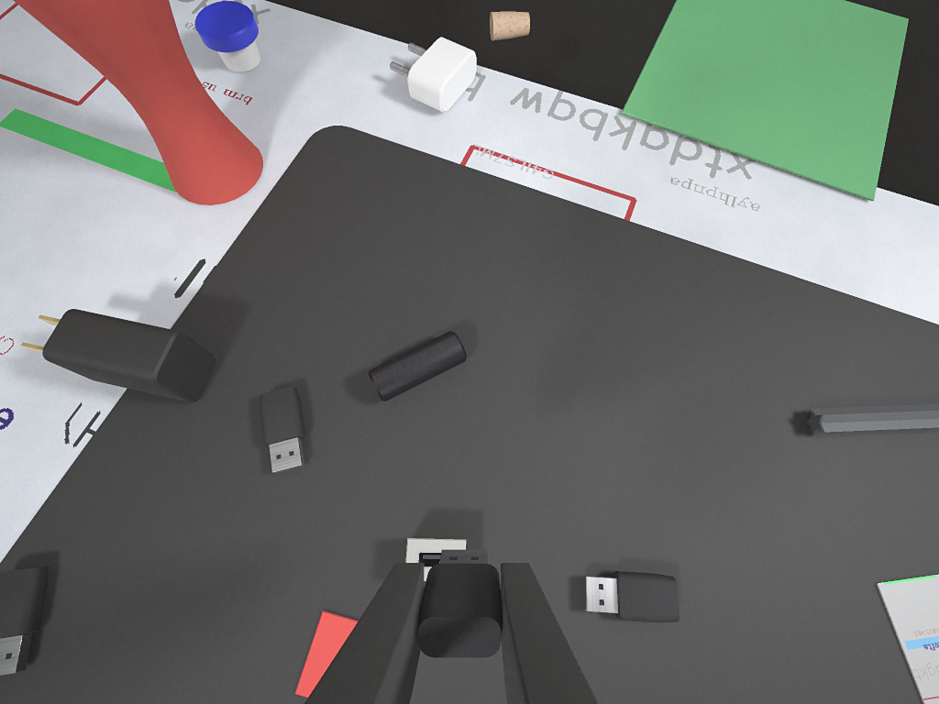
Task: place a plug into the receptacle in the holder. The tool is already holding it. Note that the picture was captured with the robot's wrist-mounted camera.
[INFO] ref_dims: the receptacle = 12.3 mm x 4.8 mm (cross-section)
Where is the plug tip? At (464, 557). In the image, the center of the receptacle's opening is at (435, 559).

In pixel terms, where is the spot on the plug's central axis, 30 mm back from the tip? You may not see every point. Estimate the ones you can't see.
(460, 624)

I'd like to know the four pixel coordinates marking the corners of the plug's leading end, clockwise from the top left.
(441, 549), (488, 549), (488, 566), (441, 566)

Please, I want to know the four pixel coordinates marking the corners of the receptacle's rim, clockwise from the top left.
(419, 552), (452, 553), (451, 567), (418, 566)

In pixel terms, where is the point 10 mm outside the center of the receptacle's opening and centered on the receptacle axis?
(433, 560)

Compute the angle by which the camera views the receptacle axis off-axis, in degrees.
4.2°

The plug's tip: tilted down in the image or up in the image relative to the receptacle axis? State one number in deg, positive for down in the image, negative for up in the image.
-21.7

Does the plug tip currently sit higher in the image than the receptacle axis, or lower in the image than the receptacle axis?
higher

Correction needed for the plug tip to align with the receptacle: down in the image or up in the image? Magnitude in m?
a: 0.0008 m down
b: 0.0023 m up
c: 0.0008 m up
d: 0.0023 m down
d

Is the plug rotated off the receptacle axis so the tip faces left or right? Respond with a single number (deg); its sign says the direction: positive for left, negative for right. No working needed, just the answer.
-1.0

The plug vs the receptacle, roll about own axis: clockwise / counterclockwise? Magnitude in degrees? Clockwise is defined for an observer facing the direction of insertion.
counterclockwise, 1.5°

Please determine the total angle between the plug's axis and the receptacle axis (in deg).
21.8°
